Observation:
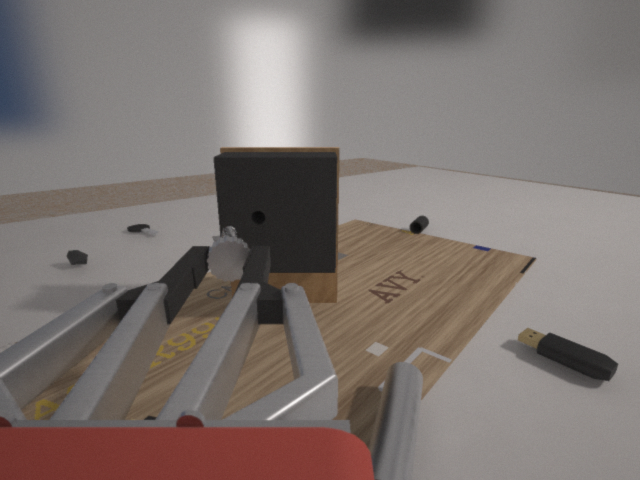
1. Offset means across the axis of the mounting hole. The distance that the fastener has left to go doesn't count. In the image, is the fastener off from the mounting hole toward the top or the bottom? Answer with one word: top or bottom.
bottom
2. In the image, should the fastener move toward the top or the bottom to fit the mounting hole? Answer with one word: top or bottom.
top
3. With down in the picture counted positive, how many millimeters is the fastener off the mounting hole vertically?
1.0 mm
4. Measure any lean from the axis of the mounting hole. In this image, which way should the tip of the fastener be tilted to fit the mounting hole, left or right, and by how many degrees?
Right, 13 degrees
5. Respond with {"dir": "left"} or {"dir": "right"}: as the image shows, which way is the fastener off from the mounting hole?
{"dir": "left"}
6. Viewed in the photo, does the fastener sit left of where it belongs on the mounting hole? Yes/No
Yes
